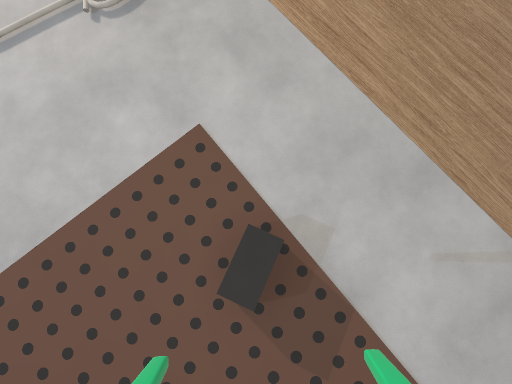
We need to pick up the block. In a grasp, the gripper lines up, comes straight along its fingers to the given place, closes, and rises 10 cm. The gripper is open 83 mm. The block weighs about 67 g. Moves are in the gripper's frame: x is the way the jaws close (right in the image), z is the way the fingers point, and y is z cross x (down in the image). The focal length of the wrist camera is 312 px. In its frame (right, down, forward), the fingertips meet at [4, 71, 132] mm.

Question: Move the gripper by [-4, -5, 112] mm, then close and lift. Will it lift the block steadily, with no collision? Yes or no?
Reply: No
